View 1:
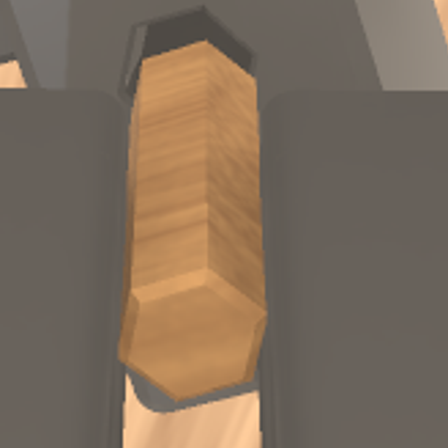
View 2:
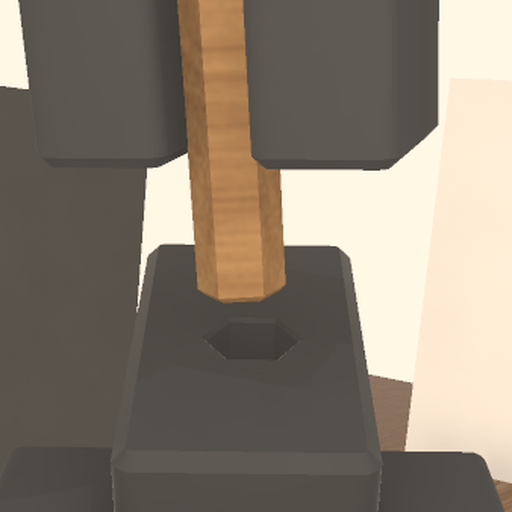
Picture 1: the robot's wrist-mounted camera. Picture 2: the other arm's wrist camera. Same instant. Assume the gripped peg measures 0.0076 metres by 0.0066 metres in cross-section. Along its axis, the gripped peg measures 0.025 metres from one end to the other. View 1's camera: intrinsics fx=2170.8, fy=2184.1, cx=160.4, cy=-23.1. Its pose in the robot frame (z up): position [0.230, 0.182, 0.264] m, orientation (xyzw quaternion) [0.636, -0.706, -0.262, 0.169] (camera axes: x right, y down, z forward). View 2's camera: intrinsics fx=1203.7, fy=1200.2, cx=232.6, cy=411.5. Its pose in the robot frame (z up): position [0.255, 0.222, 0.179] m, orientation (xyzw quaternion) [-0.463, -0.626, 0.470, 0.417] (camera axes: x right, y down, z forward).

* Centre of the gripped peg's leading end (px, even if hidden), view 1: (193, 95)
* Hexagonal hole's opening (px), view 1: (187, 75)
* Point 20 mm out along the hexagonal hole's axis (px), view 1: (138, 197)
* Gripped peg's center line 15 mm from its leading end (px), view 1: (192, 227)
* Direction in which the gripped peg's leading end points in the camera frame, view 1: [0.02, -0.40, 0.92]
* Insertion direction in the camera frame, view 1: [0.13, -0.27, 0.95]
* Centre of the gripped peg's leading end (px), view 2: (242, 292)
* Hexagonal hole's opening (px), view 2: (252, 337)
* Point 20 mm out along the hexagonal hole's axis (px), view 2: (255, 117)
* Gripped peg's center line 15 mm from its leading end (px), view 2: (231, 116)
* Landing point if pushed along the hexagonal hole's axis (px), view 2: (241, 337)
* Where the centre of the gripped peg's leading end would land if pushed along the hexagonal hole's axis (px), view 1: (202, 71)
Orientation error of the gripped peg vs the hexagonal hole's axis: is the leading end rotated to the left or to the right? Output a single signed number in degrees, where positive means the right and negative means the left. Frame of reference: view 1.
-9
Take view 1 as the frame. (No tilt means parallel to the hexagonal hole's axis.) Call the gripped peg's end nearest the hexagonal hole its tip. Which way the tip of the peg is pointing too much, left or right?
It points too much to the left.
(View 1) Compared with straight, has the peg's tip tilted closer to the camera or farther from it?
Closer to the camera.
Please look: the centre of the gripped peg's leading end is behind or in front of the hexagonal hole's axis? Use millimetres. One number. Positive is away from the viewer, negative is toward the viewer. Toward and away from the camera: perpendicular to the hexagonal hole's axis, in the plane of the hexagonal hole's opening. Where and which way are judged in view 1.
-0.6
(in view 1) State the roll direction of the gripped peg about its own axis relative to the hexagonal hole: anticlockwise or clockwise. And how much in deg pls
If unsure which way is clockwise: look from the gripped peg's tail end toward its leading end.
0°
